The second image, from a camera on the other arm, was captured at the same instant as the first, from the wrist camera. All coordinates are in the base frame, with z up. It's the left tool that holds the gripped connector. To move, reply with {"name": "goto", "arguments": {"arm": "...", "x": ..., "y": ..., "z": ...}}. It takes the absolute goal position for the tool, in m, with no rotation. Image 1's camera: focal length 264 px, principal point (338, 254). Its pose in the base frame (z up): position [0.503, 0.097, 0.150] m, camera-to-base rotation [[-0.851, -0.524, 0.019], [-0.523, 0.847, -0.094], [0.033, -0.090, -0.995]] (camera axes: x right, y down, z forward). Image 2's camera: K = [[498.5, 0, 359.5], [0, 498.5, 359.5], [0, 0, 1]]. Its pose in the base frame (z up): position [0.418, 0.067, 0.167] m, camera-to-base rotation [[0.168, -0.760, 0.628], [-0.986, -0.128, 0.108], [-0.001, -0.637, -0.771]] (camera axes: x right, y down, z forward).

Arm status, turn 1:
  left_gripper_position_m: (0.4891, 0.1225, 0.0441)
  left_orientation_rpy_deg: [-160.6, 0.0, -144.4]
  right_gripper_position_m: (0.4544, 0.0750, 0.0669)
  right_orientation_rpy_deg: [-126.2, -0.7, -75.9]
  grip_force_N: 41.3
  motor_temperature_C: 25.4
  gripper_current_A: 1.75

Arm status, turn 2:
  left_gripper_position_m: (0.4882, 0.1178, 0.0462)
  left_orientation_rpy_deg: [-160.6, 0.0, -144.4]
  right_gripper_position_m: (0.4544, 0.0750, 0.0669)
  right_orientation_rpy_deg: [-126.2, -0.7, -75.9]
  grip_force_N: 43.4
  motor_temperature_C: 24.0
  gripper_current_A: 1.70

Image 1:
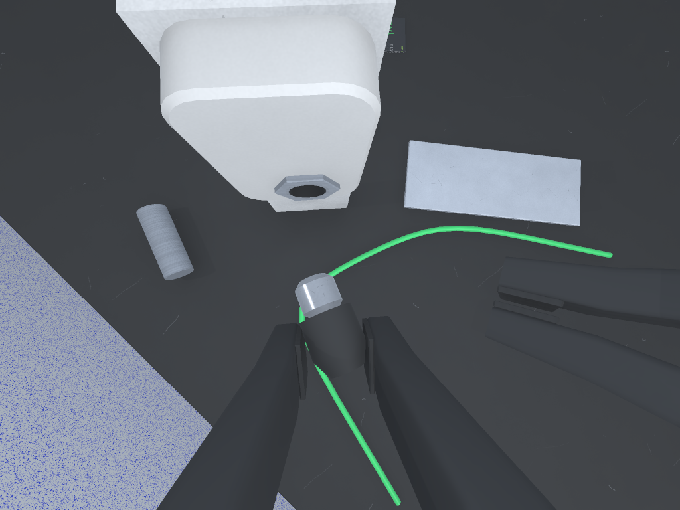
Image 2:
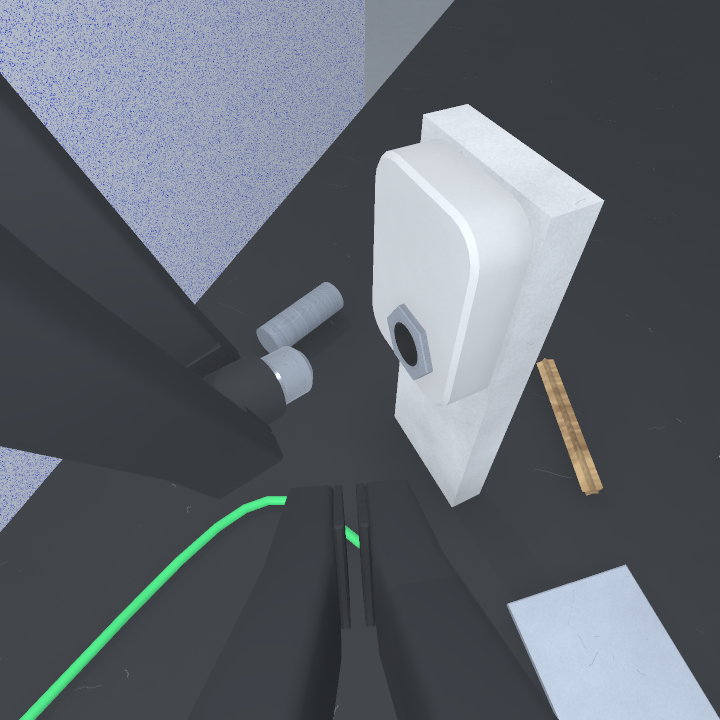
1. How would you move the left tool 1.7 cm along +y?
{"name": "goto", "arguments": {"arm": "left", "x": 0.4882, "y": 0.1348, "z": 0.0462}}
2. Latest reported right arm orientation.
[-126.2, -0.7, -75.9]
